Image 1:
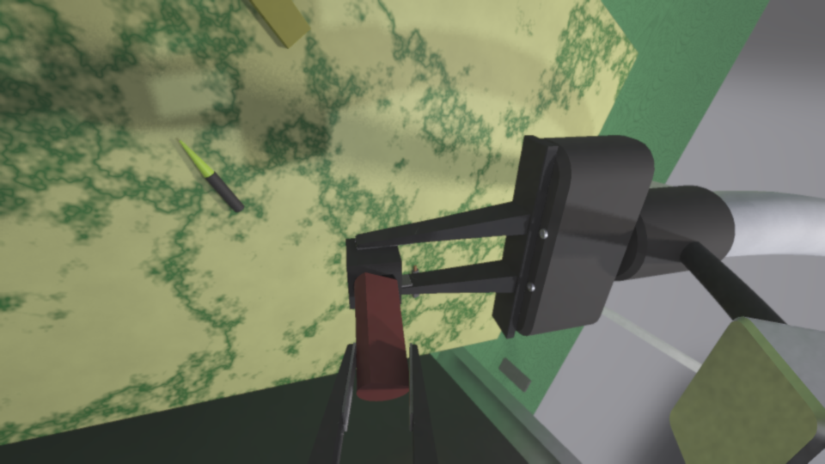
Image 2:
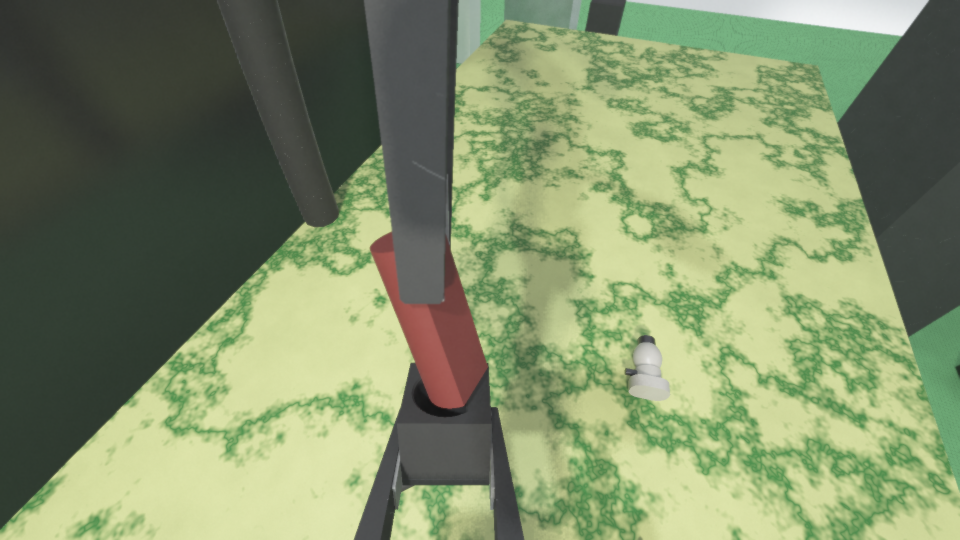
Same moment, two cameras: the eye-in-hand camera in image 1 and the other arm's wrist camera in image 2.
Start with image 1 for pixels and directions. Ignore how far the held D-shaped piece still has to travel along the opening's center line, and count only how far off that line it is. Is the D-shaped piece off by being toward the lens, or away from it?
Toward the lens, 3.8 mm.
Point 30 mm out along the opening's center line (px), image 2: x=445, y=302
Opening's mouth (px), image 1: x=375, y=286
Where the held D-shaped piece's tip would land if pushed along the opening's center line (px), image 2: x=460, y=390
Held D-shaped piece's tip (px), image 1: x=375, y=283
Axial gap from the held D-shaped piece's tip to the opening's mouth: 2.8 mm
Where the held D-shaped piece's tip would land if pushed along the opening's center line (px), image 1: x=375, y=279
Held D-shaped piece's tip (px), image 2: x=460, y=383
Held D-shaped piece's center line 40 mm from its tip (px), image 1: x=382, y=370

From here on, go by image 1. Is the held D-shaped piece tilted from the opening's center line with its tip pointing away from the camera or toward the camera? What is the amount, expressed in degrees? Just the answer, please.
Toward, 16°

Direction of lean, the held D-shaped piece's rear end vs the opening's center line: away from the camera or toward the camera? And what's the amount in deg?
Away, 16°

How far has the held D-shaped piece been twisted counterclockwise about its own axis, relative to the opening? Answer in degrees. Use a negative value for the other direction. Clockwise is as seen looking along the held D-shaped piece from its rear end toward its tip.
-27

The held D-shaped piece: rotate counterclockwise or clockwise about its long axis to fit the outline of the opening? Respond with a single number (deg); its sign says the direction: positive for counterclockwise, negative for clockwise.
27
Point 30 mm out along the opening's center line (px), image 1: x=381, y=334
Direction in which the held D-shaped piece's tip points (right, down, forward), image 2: [0.26, 0.89, 0.38]
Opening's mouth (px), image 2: x=447, y=390
